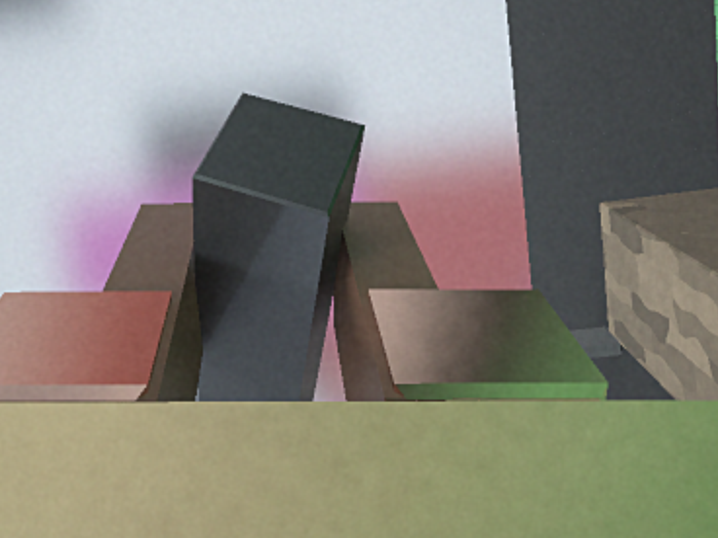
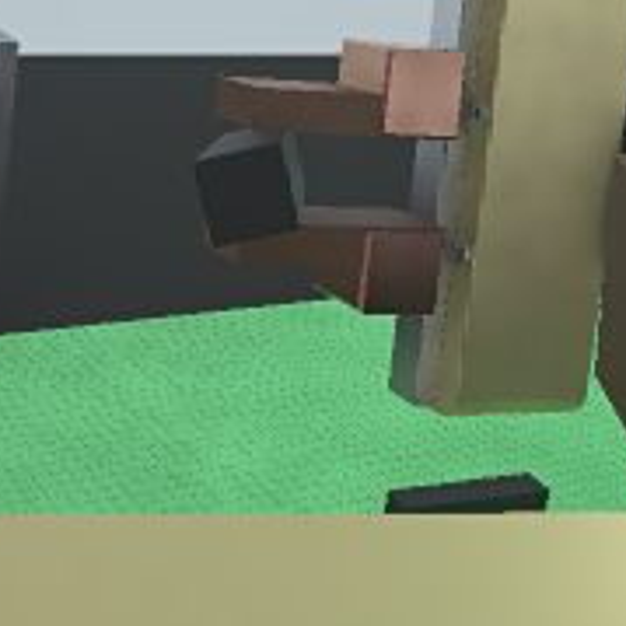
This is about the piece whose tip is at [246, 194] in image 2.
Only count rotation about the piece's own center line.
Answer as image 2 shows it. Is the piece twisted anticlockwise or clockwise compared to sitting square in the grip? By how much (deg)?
20 degrees anticlockwise
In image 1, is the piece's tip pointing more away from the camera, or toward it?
Away
